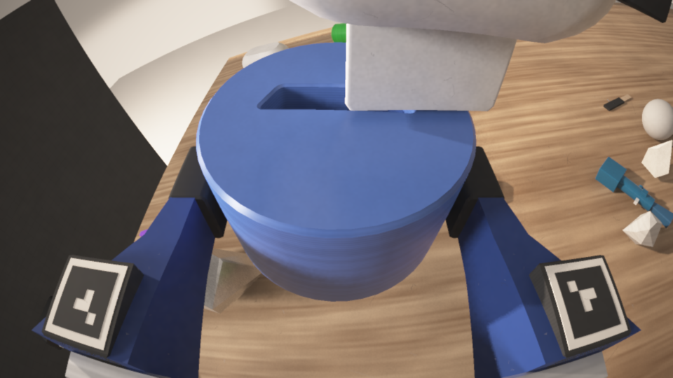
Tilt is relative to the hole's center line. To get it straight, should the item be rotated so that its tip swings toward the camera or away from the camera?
Away from the camera
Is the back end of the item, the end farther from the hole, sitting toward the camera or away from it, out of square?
Away from it
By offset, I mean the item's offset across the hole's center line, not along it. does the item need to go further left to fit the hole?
yes
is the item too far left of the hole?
no
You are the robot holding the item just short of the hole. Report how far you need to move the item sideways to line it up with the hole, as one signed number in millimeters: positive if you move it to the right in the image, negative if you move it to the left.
-16.5 mm
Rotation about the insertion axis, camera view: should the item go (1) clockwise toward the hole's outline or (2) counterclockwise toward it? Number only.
1
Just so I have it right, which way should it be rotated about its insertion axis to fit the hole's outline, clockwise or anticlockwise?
Clockwise
